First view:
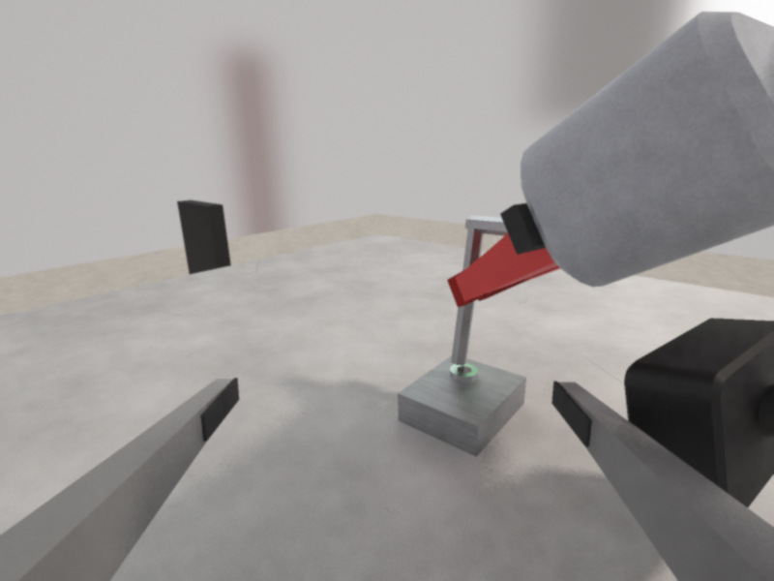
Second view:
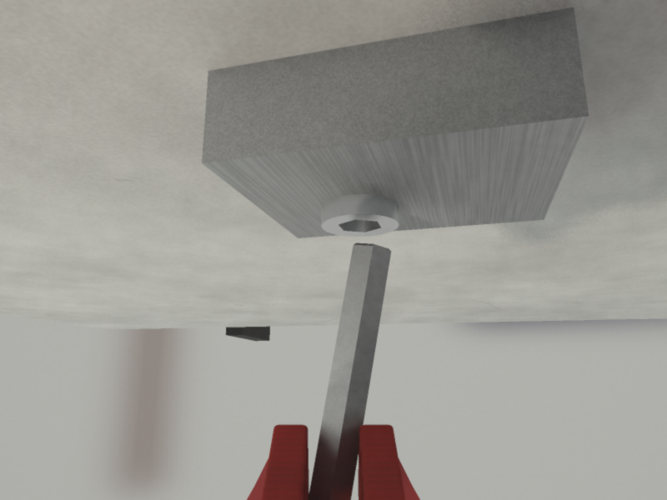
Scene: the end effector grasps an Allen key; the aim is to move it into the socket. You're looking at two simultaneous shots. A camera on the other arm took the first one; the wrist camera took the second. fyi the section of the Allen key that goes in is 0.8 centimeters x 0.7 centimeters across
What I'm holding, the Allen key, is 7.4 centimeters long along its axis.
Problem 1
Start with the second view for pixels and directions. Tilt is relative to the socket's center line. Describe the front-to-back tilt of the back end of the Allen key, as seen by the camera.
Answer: Leaning away from the camera

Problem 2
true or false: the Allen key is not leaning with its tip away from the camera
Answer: true

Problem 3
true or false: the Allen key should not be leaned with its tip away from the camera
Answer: false

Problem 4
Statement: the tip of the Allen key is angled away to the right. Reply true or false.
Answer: true

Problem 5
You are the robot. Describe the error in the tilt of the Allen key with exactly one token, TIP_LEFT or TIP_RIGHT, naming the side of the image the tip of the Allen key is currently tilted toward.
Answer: TIP_RIGHT

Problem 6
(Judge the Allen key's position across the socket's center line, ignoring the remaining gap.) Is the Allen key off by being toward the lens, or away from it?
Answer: Away from the lens, 2.1 mm.

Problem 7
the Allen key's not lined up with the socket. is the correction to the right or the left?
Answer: to the left

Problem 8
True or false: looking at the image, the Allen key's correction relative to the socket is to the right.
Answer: False

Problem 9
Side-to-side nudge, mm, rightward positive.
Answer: -2.1 mm
